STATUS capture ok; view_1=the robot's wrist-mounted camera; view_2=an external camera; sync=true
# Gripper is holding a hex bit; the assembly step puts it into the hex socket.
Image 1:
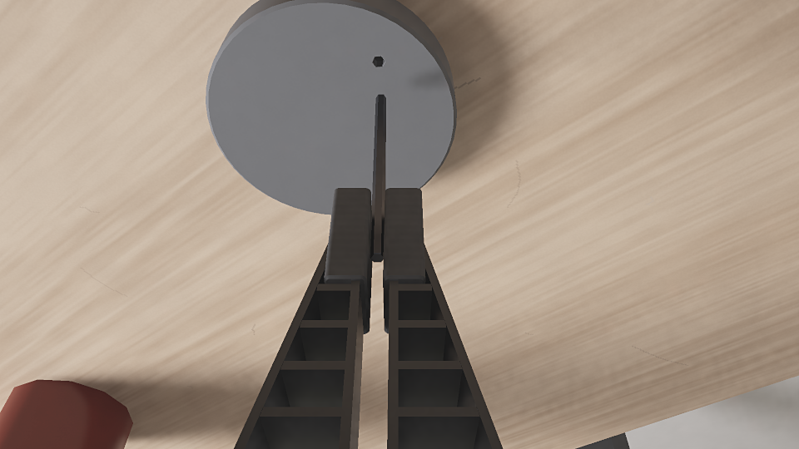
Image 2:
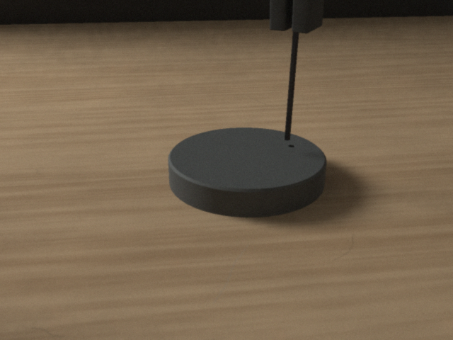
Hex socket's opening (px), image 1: (378, 61)
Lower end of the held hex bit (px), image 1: (381, 98)
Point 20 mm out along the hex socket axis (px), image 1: (376, 93)
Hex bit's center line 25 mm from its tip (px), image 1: (380, 140)
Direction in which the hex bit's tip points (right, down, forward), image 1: [-0.01, -0.65, 0.76]
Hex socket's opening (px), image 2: (291, 146)
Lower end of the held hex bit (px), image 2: (287, 139)
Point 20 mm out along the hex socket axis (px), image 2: (293, 111)
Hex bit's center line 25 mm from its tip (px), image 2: (290, 94)
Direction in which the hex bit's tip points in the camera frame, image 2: [-0.03, 0.91, 0.41]
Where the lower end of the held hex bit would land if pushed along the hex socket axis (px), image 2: (286, 151)
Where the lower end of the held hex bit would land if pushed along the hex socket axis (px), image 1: (381, 87)
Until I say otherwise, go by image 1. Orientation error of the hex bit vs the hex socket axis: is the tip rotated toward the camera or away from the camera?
Away
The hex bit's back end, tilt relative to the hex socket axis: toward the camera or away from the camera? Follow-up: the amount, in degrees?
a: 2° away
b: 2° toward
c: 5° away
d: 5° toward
b
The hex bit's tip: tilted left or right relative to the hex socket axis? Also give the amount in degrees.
Left, 1°
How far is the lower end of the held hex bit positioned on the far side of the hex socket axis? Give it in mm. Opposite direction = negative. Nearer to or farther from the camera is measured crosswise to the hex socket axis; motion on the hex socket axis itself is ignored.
8.8
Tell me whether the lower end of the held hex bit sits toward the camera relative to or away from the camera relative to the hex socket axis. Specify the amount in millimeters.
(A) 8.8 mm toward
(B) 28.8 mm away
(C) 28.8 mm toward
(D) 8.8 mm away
D
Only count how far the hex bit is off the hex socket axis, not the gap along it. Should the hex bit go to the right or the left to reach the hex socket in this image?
The left
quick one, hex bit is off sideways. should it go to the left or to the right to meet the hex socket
to the left
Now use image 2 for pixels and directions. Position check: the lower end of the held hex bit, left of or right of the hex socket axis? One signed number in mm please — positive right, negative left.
-2.7
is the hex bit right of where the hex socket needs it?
no
